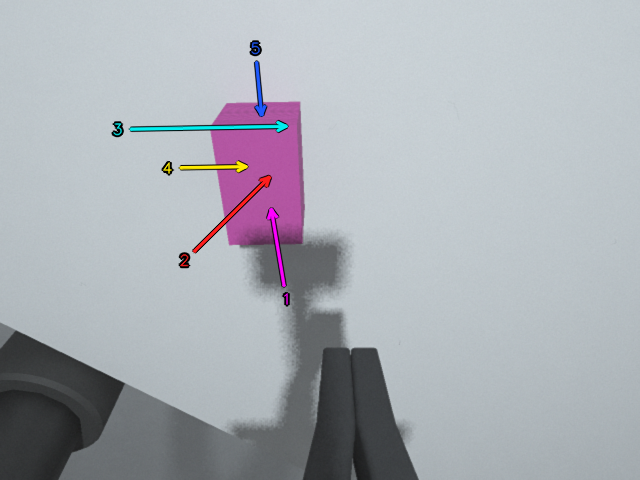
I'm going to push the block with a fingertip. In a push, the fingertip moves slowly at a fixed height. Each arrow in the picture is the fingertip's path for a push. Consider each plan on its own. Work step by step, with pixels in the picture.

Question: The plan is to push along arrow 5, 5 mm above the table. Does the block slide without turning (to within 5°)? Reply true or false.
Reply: Center of mass: (264, 173)
Path: (256, 62) to (261, 114)
Looking along the push, its line passes 1 mm right of the center of mass.
That leaves almost no lever to turn it.
Answer: true

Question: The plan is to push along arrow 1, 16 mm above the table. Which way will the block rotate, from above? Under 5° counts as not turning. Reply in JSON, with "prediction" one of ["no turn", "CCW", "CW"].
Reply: Center of mass: (264, 173)
Path: (284, 285) to (271, 209)
The line of the push goes through the center of mass.
That leaves almost no lever to turn it.
Answer: {"prediction": "no turn"}

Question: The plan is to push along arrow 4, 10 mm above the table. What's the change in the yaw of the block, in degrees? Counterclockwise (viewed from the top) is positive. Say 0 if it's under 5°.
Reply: Center of mass: (264, 173)
Path: (181, 167) to (245, 166)
The line of the push goes through the center of mass.
That leaves almost no lever to turn it.
Answer: 0
